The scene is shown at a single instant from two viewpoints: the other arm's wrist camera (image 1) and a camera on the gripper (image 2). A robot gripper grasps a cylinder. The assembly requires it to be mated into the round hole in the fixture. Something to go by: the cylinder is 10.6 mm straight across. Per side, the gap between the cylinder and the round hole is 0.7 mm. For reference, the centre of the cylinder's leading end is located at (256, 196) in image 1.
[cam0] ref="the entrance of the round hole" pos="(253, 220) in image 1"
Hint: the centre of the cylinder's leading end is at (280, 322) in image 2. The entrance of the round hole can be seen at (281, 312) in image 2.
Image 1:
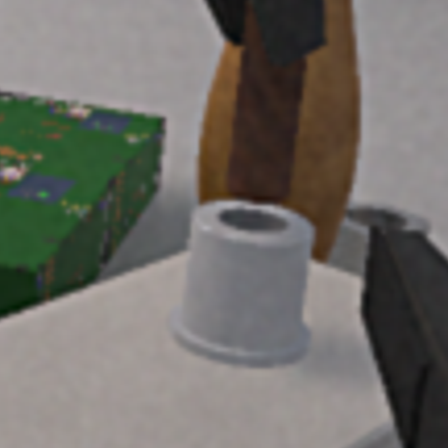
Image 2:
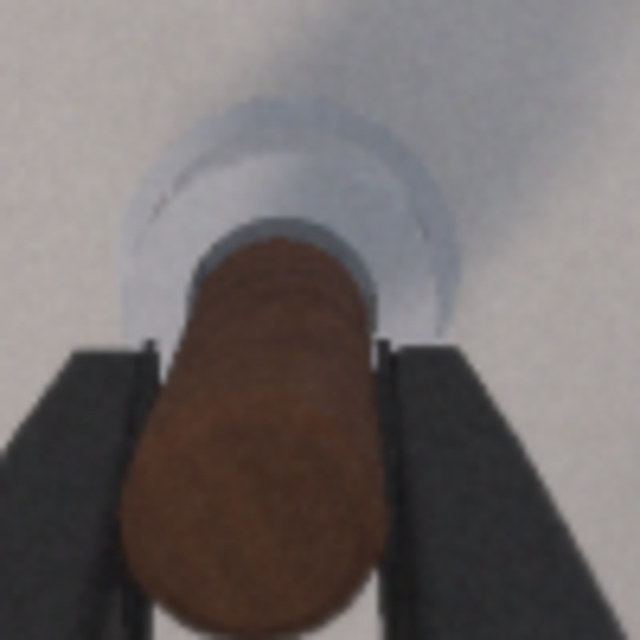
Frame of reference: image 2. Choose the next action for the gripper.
It's lined up and straight, so guide it straight in.

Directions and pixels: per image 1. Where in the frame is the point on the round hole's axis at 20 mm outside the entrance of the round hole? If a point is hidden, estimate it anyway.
(268, 104)

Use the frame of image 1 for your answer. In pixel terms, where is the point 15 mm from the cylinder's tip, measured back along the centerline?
(267, 109)

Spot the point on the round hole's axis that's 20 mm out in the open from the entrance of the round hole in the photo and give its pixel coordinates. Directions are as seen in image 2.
(273, 370)

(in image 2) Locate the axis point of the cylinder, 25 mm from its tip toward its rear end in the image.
(269, 403)

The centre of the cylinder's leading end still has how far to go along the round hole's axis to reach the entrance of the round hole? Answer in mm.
4 mm

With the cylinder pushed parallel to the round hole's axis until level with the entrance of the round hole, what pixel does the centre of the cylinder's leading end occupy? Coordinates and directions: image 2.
(281, 312)

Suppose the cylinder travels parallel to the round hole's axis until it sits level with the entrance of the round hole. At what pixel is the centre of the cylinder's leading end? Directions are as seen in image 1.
(253, 220)
